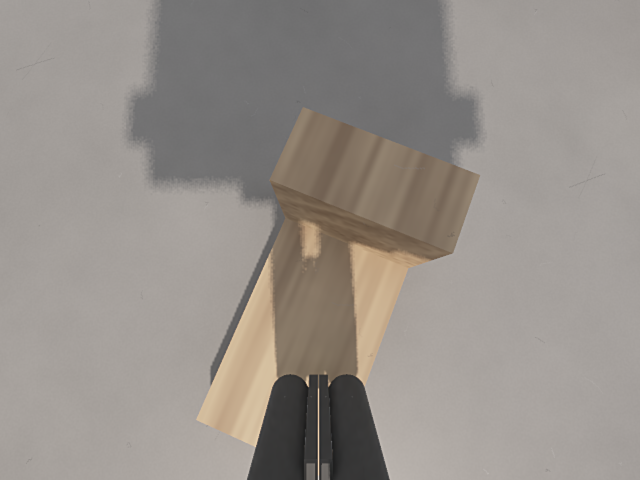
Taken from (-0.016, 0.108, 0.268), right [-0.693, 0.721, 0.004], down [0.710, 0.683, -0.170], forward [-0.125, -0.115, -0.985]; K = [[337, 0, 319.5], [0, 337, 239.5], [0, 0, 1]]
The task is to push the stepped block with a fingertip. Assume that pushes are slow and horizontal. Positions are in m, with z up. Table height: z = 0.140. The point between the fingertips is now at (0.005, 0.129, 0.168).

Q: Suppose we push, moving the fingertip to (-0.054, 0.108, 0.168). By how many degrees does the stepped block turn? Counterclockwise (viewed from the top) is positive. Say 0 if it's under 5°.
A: 23

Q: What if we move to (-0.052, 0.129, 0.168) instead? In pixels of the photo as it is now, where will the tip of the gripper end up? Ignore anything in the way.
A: (450, 258)

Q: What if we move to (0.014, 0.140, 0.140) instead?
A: (325, 424)

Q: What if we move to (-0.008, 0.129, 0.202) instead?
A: (368, 409)

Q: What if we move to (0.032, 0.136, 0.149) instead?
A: (276, 468)

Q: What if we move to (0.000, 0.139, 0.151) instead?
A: (352, 399)

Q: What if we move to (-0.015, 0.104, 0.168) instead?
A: (304, 290)
